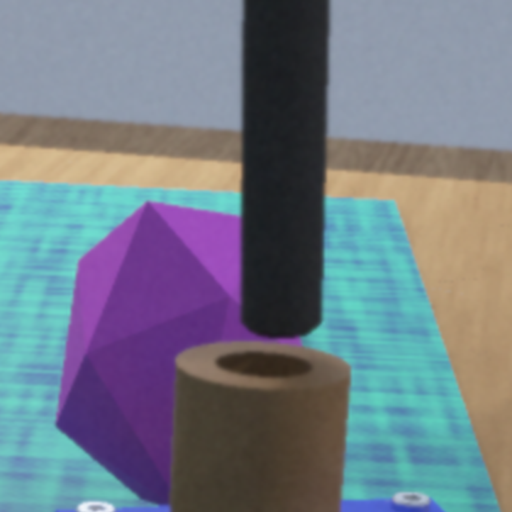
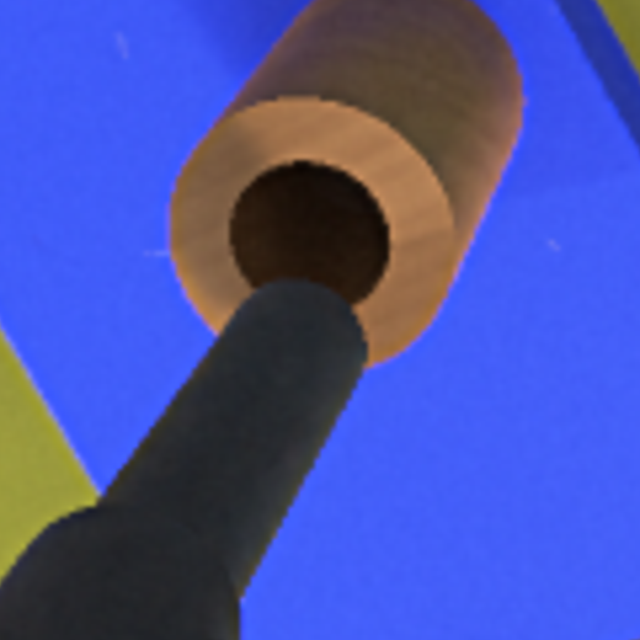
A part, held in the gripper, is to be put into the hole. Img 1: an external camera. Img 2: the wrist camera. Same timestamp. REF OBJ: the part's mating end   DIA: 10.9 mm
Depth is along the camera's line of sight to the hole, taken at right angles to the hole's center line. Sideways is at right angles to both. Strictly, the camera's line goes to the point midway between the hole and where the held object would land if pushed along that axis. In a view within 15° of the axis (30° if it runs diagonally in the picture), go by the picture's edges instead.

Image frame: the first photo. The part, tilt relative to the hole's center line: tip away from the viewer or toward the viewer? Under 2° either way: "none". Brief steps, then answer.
If it were straight, the part would be seen about 76° from end-on
It's seen about 71° from end-on
Its tail end leans 76 - 71 = 5° toward the viewer, so its tip points away from the viewer
Final answer: away
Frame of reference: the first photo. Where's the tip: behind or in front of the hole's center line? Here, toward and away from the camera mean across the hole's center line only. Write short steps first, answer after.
The first photo: tip at [280, 328], hole at [263, 364]
The second photo: tip at [299, 343], hole at [309, 238]
Let g be the gap along the axis, d the offset away from the first photo's camera, and s the offset to the right in the first photo
s ≈ 2.0 mm
In the first photo it looks 4.8 mm out along the axis: 0.97 g + 0.26 d = 4.8
In the second photo it looks 3.5 mm across the axis (right is positive): 0.68 d - 0.73 s = 3.5
Solving: g = 3.0 mm, d = 7.3 mm
Final answer: behind
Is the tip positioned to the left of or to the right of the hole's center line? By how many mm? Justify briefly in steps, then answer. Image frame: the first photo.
Tip at [280, 328], hole at [263, 364]
Gap along the axis ≈ 3.0 mm
Pushed straight in, it lands at [279, 350]
Its miss has a component of 15.0 px to the right
Scale that way ≈ 7.69 px/mm
Offset = 15.0 / 7.69 = 2.0 mm
Final answer: right, 2.0 mm
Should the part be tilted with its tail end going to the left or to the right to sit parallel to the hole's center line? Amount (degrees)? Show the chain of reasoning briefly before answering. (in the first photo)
Tip at [280, 328]
30 mm back along its center line: [284, 98]
If it were straight, that would be at [295, 95]
The difference has a component of 10.5 px to the left
At about 7.97 px/mm, that's 10.5 / 7.97 = 1.3 mm
Its tail end leans asin(1.3 / 30) = 2° that way, so its tip points to the right
Final answer: right, 2°
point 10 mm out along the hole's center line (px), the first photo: [268, 287]
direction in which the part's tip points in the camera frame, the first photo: [0.00, 0.90, 0.44]
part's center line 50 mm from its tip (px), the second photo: [148, 582]
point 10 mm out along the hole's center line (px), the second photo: [281, 284]
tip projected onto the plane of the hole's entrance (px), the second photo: [307, 329]
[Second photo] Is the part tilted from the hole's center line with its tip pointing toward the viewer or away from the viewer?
away
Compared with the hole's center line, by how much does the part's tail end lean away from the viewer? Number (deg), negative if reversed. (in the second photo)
-5
